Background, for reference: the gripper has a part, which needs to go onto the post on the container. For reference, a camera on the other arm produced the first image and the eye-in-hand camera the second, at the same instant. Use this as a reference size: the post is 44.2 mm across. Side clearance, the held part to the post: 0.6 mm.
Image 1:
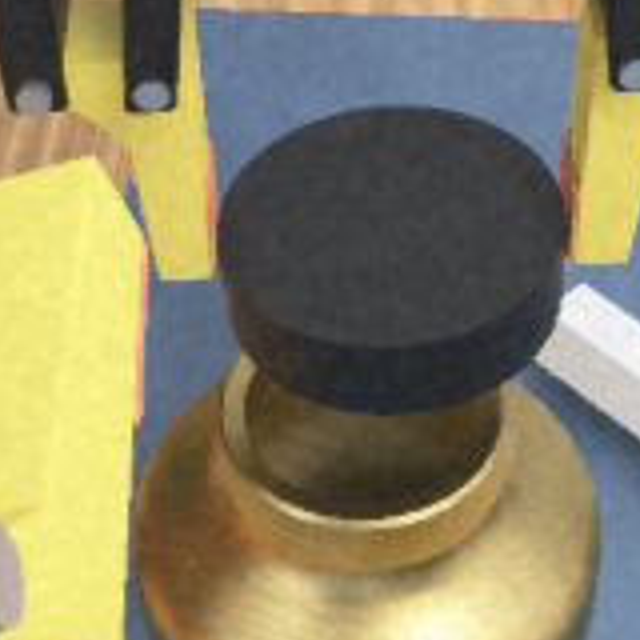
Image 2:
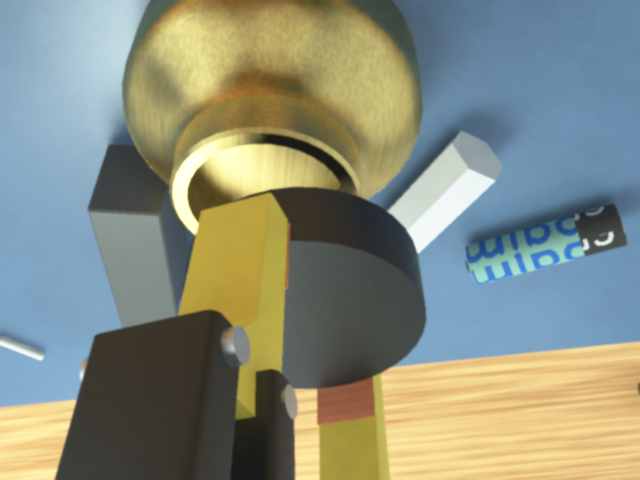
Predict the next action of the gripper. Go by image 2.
Swing the part's rear end 3.3° further from the camera, pivoting on its leading end. Move the part 9.1 mm to the left and 1.5 mm nearer to the camera. Then guide it straight on.
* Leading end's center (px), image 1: (393, 288)
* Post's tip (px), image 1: (361, 405)
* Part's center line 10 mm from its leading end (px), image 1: (390, 240)
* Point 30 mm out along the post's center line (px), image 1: (359, 270)
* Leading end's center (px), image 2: (303, 270)
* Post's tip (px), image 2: (266, 203)
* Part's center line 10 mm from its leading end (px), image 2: (302, 308)
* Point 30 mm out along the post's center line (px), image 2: (256, 312)
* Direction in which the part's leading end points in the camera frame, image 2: [0.00, -0.73, 0.69]
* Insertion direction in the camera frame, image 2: [0.01, -0.76, 0.64]
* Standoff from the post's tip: 17.6 mm
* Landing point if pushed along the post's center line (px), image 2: (305, 210)
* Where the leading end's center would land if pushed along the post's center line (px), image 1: (393, 365)
